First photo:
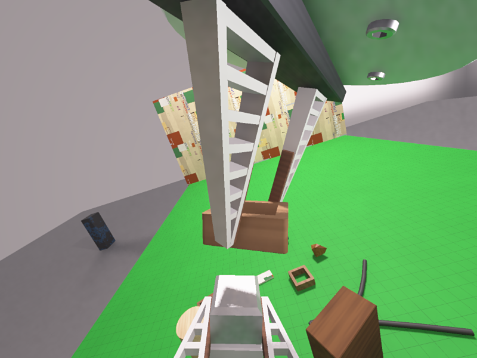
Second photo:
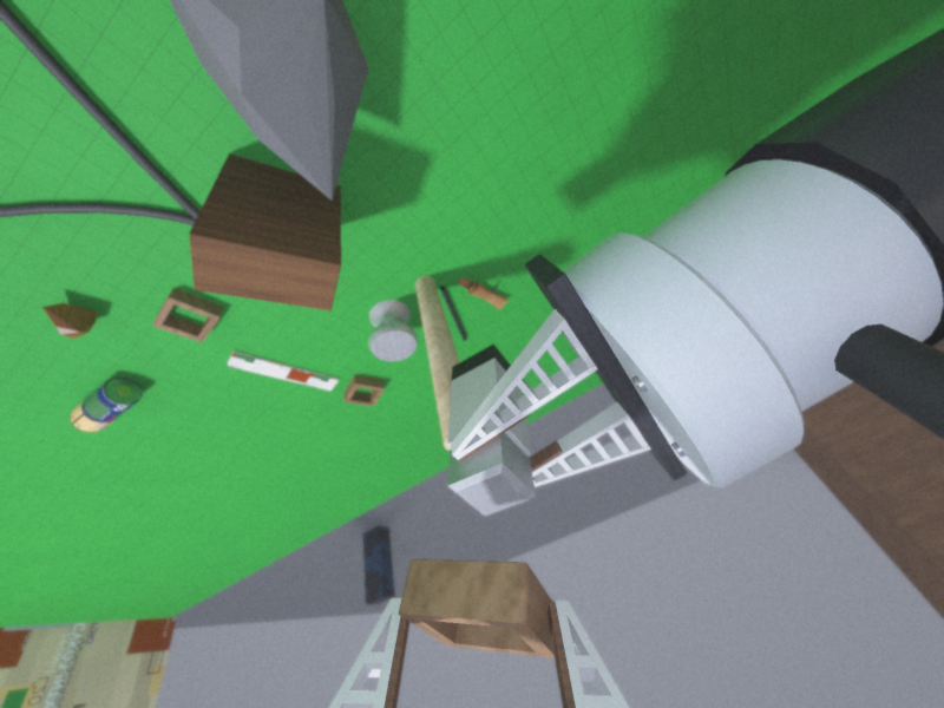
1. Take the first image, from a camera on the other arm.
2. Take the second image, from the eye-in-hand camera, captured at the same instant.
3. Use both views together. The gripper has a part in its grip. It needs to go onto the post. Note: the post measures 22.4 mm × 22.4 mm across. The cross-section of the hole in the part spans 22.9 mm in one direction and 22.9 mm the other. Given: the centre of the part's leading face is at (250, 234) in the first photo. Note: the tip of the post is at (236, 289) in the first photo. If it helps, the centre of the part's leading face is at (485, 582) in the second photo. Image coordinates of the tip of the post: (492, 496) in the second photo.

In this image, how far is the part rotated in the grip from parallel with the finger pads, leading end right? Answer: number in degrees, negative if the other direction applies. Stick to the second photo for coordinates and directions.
7
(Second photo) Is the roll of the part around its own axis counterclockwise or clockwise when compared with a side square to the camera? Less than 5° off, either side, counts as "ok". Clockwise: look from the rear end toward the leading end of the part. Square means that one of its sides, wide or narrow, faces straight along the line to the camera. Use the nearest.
Counterclockwise
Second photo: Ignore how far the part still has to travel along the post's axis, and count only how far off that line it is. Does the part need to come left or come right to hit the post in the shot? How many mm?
Right, 3.3 mm
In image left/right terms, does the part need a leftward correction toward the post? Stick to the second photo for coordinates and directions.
No
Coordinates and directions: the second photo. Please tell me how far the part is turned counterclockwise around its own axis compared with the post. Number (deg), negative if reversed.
-15
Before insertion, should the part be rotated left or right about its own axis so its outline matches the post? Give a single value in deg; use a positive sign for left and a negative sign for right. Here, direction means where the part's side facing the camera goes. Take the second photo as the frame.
15
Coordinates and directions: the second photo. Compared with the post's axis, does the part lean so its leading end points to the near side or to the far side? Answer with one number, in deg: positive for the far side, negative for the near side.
-6
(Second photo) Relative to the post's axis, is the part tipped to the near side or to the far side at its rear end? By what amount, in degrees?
Far side, 6°
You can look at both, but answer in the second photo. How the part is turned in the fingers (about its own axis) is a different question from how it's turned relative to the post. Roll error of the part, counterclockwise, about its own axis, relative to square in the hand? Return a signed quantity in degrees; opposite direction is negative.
19
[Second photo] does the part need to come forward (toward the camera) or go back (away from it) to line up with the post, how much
back, 5.1 mm
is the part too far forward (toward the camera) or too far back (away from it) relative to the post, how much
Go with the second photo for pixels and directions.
too far forward, 5.1 mm
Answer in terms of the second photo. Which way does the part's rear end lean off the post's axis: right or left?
Left
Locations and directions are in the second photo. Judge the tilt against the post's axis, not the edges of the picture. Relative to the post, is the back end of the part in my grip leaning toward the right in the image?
No
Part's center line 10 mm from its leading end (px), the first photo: (250, 211)
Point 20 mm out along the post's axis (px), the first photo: (236, 252)
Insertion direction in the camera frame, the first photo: [0.00, 0.97, 0.23]
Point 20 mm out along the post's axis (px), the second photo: (495, 555)
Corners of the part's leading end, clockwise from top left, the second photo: (408, 558), (527, 561), (555, 604), (453, 597)
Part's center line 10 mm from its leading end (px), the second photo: (480, 626)
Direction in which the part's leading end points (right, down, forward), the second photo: [0.15, -0.67, 0.73]
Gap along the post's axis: 29.3 mm
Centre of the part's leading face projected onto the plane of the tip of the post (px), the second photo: (482, 487)
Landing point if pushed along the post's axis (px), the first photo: (249, 289)
